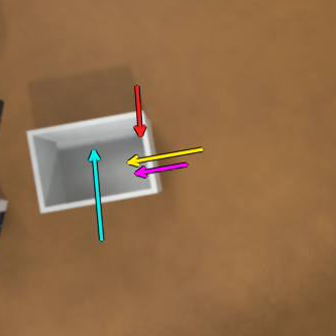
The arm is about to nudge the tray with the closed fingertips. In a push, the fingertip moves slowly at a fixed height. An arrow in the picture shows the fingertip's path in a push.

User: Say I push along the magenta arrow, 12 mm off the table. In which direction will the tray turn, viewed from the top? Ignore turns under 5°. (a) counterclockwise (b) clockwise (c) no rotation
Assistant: b
